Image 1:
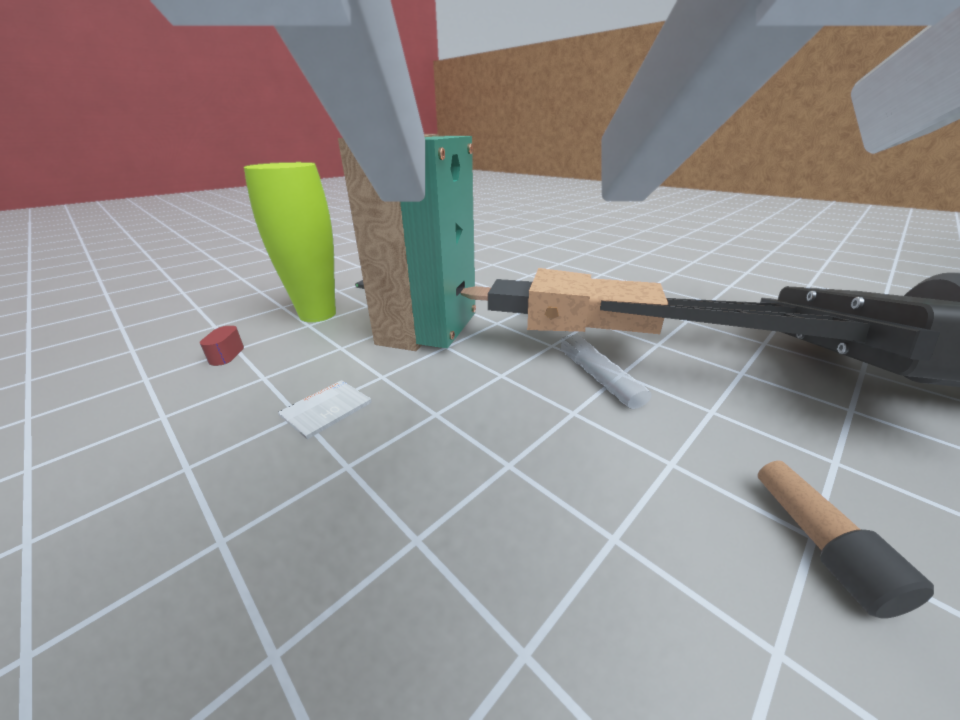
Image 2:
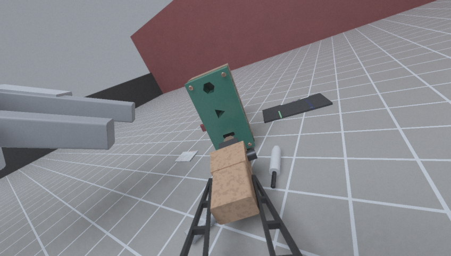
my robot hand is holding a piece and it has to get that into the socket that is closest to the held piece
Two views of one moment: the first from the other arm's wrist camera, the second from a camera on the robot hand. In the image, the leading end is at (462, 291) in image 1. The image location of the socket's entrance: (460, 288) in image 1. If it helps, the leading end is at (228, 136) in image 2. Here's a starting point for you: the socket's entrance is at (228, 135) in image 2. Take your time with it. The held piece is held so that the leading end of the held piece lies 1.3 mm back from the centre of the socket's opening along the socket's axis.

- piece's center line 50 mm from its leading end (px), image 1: (552, 299)
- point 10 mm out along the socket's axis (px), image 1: (477, 290)
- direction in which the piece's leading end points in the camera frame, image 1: [-0.97, -0.12, 0.22]
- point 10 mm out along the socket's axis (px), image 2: (228, 139)
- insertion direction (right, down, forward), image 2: [0.03, -0.43, 0.90]
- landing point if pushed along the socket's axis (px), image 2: (228, 136)
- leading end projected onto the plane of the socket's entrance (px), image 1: (460, 291)
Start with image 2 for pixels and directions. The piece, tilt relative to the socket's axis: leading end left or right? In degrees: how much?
left, 3°
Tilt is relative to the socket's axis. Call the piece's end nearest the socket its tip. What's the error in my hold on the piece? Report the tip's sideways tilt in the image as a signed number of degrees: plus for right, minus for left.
-3°
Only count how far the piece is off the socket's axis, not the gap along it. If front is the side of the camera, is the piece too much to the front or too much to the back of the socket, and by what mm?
Too much to the back, 1.8 mm.
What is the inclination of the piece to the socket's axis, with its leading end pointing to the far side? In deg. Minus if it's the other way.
1
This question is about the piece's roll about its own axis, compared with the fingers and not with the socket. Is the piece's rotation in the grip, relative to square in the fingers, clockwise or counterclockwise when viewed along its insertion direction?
Counterclockwise
